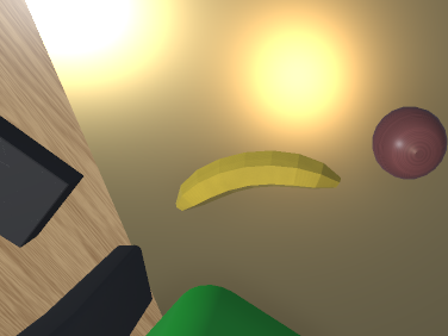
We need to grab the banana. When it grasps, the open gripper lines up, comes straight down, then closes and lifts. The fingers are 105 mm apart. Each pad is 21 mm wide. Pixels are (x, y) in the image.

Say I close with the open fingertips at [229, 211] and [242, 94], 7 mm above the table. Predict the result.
It's held firmly, and lifts cleanly.
